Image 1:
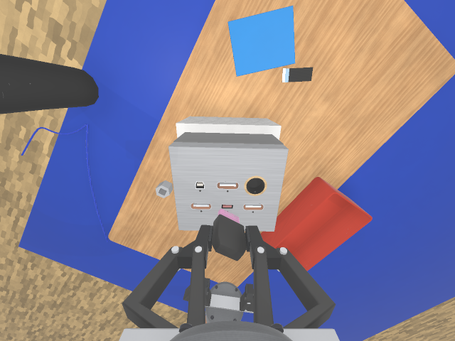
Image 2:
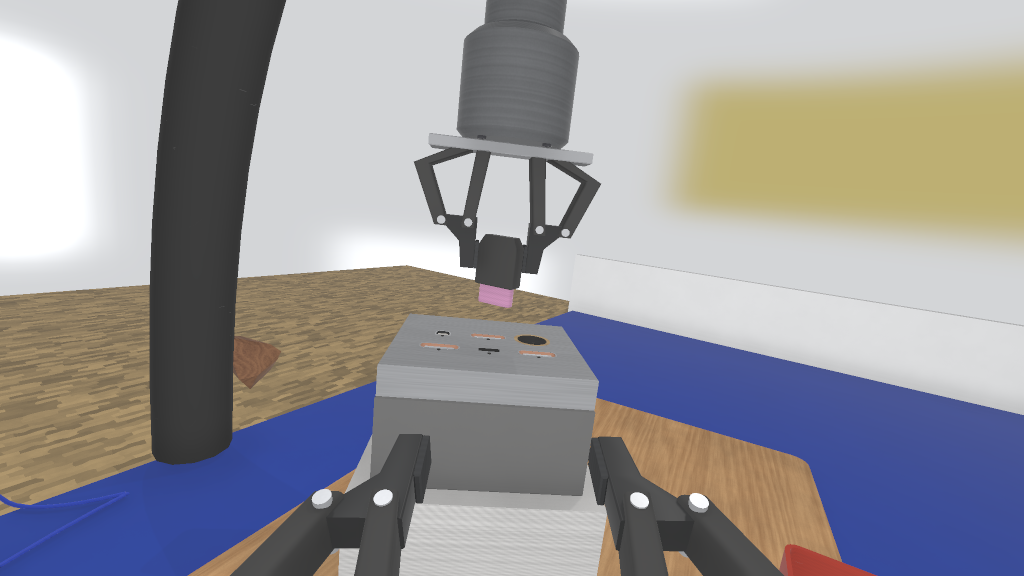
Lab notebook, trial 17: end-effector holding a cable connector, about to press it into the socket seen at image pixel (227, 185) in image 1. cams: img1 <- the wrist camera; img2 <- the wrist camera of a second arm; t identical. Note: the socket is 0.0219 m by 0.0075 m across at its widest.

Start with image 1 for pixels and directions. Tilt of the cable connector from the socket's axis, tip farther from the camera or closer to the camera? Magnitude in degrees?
0°
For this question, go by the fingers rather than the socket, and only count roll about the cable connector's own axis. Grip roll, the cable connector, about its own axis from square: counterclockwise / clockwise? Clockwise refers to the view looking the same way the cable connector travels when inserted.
clockwise
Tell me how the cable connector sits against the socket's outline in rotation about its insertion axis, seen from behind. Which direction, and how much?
Clockwise, 31 degrees
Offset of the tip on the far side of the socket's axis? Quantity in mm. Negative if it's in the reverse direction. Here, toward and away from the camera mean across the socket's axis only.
17.2
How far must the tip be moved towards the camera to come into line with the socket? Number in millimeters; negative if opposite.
17.2
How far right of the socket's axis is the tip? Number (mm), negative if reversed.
0.8
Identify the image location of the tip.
(228, 215)
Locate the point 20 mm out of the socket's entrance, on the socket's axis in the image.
(227, 196)
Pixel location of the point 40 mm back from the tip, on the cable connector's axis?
(229, 252)
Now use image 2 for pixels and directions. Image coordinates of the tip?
(494, 303)
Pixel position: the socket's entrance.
(488, 336)
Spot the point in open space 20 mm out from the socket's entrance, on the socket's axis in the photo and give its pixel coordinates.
(491, 306)
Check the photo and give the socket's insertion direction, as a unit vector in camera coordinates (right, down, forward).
[-0.11, 0.98, 0.18]
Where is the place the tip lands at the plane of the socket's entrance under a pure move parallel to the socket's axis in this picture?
(490, 345)
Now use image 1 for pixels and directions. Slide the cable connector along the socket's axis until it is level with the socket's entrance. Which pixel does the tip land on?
(228, 199)
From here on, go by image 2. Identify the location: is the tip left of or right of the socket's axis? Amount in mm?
right, 2.1 mm
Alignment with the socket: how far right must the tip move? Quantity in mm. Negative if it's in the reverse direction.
-2.1
